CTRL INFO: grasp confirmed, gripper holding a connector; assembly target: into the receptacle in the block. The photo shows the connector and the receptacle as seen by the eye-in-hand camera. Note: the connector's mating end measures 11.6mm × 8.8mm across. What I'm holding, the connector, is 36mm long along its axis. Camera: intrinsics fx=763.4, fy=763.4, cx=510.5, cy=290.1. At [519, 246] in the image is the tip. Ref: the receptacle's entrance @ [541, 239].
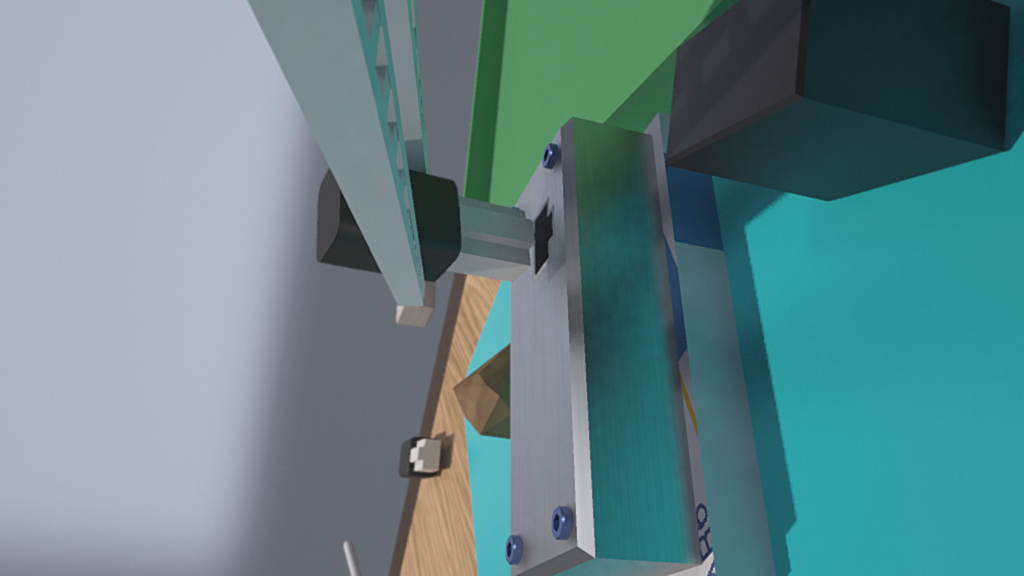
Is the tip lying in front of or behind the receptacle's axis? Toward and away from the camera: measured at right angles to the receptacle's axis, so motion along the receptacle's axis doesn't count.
Behind
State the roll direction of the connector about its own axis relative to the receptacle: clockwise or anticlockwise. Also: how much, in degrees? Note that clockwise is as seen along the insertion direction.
0 deg
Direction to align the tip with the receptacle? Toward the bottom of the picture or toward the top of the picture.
Up
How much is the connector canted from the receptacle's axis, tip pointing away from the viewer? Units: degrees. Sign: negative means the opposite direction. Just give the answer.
12
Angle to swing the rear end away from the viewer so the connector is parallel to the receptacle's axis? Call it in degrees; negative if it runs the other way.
12
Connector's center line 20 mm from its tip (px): [419, 226]
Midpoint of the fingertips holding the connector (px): [415, 244]
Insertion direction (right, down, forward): [0.95, 0.15, 0.28]
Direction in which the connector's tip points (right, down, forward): [0.87, 0.15, 0.47]
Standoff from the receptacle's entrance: 3.0 mm
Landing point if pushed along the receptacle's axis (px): [535, 249]
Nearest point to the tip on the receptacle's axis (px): [525, 236]
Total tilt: 12 deg
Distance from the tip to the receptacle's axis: 3.4 mm
